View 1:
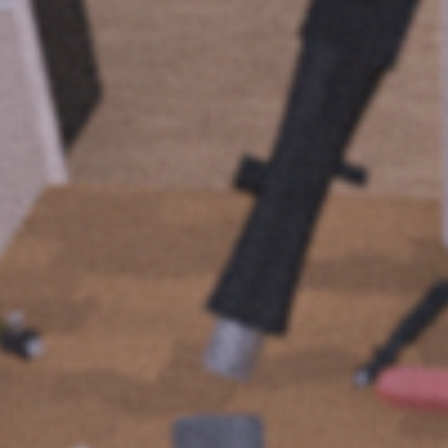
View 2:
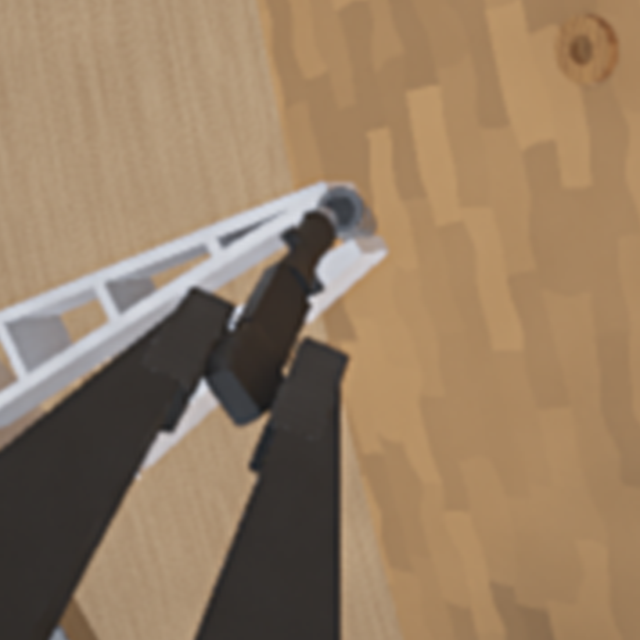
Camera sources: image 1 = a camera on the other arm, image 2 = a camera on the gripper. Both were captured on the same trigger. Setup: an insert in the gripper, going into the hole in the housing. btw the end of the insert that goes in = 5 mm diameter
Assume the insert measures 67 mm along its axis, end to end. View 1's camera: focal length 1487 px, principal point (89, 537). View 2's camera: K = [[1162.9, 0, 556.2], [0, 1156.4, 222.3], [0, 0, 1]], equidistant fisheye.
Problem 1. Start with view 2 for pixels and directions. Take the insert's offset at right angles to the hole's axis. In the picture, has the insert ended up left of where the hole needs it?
Yes

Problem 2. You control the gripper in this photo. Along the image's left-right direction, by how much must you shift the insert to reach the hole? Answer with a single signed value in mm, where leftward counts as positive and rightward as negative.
-2.4 mm

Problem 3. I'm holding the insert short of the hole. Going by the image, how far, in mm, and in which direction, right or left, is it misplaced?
2.4 mm, left

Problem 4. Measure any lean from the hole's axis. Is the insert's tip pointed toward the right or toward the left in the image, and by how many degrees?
Toward the right, 2°

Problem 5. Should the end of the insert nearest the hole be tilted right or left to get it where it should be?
left

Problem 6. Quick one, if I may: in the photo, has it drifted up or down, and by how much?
Down, 2.4 mm

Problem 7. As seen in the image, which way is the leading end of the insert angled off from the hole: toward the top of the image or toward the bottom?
top
